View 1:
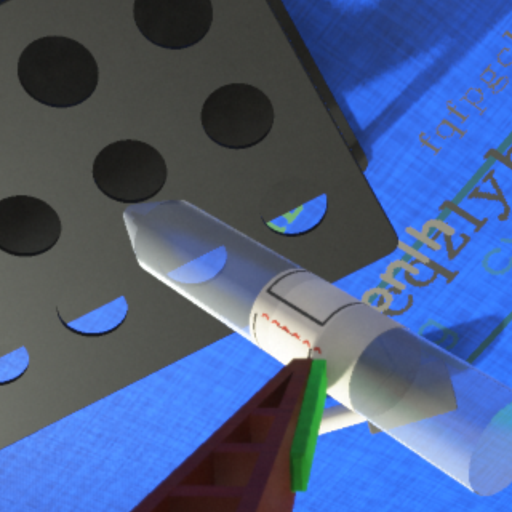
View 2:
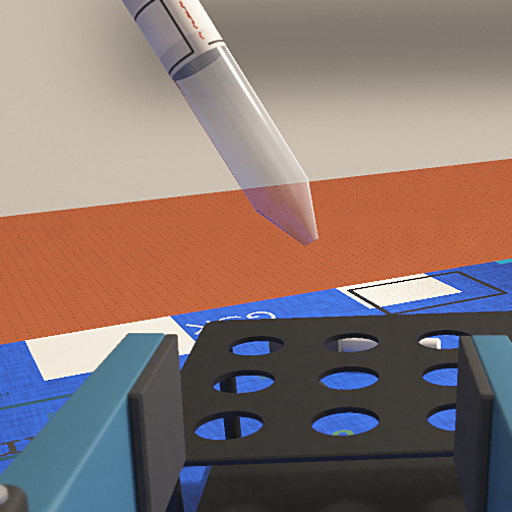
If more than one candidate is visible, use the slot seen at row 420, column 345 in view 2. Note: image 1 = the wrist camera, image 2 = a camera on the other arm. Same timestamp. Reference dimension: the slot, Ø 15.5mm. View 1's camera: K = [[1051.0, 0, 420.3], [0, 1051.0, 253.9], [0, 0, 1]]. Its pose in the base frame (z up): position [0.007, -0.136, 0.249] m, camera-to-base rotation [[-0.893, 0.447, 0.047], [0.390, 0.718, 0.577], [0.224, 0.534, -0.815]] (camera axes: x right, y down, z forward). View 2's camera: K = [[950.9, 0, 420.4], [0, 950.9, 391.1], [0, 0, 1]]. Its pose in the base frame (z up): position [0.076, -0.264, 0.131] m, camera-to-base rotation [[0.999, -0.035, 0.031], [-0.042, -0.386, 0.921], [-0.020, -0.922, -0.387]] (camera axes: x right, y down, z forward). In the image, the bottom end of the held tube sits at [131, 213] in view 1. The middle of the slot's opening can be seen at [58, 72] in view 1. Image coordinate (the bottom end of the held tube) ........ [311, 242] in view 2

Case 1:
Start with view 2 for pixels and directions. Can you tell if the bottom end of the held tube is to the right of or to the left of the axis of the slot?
left
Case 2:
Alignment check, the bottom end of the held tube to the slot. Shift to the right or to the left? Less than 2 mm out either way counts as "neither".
right
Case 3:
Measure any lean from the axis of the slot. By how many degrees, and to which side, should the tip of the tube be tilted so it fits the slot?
29° to the left
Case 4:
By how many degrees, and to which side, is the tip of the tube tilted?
29° to the right
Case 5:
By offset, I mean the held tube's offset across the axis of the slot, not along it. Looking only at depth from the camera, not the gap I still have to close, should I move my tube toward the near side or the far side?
Toward the near side.
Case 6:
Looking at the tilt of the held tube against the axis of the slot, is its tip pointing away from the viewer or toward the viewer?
toward
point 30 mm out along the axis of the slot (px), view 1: [48, 139]
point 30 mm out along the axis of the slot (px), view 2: [337, 292]
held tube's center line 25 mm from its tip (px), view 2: [250, 144]
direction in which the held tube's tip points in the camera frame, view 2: [0.52, 0.83, 0.19]
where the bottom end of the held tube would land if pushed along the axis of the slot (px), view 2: [321, 392]
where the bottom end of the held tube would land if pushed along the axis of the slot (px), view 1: [131, 124]
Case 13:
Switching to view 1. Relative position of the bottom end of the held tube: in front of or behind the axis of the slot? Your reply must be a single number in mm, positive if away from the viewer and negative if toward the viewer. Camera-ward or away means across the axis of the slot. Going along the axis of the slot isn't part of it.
+10
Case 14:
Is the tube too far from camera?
Yes
